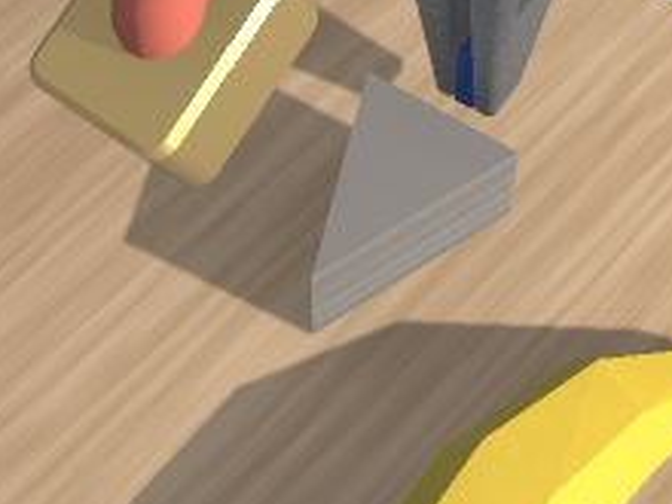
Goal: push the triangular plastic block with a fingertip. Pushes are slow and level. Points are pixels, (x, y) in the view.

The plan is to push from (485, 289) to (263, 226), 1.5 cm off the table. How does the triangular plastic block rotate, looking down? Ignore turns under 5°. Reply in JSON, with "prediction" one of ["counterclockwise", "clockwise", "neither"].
{"prediction": "clockwise"}

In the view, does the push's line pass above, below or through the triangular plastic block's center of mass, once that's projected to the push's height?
Below it

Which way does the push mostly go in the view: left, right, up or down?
left
